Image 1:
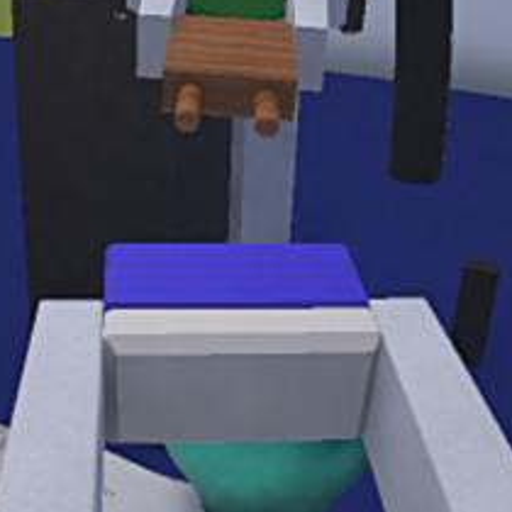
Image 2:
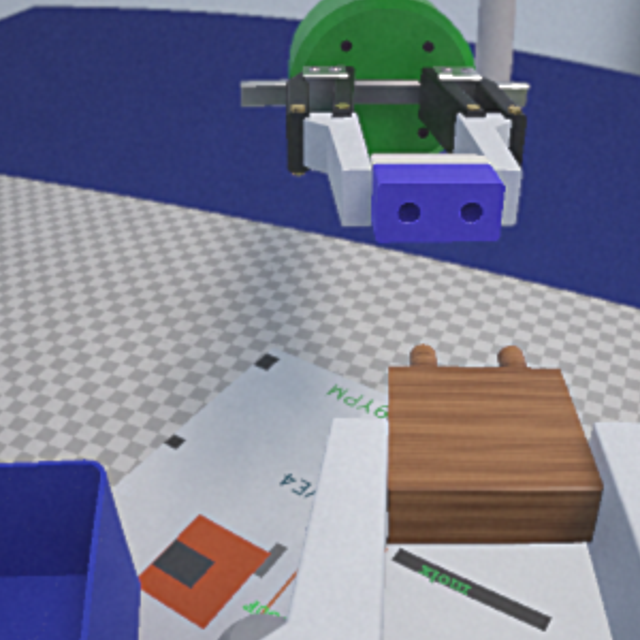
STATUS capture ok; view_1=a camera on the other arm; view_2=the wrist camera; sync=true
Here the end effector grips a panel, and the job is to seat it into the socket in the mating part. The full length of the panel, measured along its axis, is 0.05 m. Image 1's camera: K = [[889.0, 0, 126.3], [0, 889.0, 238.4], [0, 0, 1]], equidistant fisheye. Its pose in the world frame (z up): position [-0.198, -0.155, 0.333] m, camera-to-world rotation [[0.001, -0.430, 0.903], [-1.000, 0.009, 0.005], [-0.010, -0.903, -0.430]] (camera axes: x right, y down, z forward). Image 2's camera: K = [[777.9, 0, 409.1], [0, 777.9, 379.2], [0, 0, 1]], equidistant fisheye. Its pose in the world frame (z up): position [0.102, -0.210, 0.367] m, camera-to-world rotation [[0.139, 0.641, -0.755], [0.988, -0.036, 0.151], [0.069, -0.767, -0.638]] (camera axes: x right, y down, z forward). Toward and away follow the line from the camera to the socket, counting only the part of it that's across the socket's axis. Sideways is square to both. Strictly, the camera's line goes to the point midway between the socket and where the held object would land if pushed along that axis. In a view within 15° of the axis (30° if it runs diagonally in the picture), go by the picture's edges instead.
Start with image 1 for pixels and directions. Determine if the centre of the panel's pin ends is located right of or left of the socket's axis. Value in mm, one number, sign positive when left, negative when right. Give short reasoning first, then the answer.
Leading end at (226, 125), socket at (225, 296)
Gap along the axis ≈ 68.1 mm
Pushed straight in, it lands at (272, 293)
Its miss has a component of 46.4 px right
Scale that way ≈ 6.74 px/mm
Offset = 46.4 / 6.74 = 6.9 mm
Final answer: -6.9
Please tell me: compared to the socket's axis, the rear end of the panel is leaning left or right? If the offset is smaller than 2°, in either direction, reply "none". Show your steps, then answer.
Leading end at (226, 125)
50 mm back along its center line: (232, 36)
If it were straight, that would be at (207, 57)
The difference has a component of 29.1 px right
At about 3.74 px/mm, that's 29.1 / 3.74 = 7.8 mm
Its rear end leans asin(7.8 / 50) = 9° that way, so its leading end points left
Final answer: right
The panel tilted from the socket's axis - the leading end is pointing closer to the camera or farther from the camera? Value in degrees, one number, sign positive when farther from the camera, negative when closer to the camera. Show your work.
Leading end at (226, 125)
50 mm back along its center line: (232, 36)
If it were straight, that would be at (207, 57)
The difference has a component of 15.5 px closer to the camera
At about 3.57 px/mm, that's 15.5 / 3.57 = 4.3 mm
Its rear end leans asin(4.3 / 50) = 5° that way, so its leading end points farther from the camera
Final answer: 5
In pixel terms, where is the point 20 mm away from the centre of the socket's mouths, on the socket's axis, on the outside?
(213, 232)
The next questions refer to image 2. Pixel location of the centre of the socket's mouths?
(440, 213)
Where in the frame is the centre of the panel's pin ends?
(466, 355)
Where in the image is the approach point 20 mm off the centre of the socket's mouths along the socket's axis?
(454, 246)
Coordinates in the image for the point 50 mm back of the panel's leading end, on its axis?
(494, 518)
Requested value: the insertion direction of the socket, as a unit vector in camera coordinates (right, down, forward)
[-0.14, -0.60, 0.79]
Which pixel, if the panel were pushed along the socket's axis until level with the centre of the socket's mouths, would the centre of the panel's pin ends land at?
(415, 211)
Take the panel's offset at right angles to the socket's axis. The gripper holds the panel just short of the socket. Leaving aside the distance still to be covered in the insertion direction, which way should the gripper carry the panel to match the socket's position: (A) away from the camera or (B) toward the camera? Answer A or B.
A
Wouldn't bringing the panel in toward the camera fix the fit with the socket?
No
